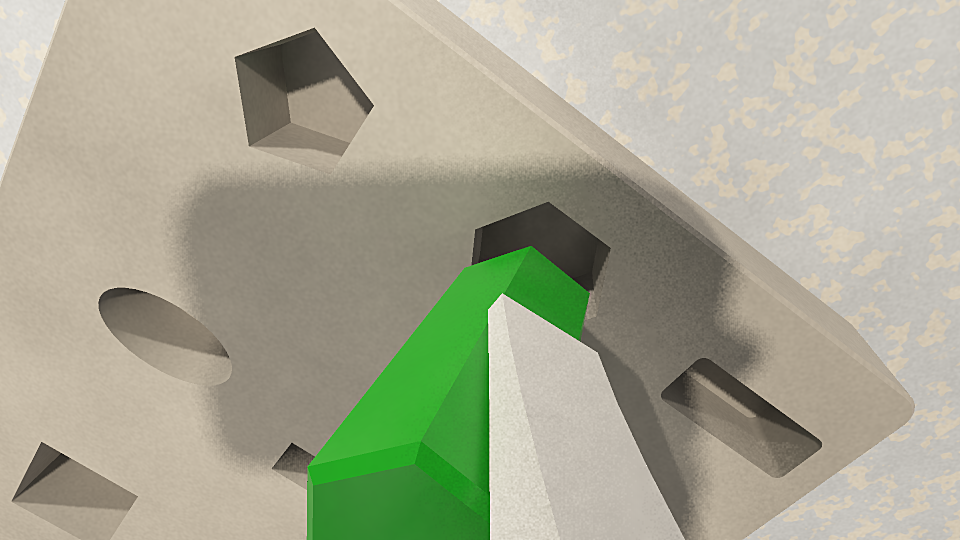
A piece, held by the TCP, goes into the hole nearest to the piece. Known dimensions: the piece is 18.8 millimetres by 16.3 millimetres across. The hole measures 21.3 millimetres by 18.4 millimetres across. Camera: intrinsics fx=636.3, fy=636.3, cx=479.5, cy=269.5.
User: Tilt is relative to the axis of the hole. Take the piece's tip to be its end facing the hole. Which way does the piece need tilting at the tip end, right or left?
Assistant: Left
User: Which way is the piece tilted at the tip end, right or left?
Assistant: Right
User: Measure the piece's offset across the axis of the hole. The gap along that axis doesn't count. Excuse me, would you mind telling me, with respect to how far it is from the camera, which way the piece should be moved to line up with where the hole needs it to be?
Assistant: Nearer the camera
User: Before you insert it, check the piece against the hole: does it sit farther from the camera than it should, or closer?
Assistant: Farther
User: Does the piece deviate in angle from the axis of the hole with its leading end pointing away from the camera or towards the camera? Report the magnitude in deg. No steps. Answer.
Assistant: Away, 4°
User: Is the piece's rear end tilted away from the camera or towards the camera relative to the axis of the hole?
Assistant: Towards
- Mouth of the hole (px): [537, 273]
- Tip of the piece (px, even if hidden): [522, 310]
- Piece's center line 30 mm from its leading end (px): [458, 447]
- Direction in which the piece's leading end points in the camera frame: [0.25, -0.35, 0.90]
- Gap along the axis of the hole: 6.7 mm
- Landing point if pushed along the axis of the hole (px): [524, 287]
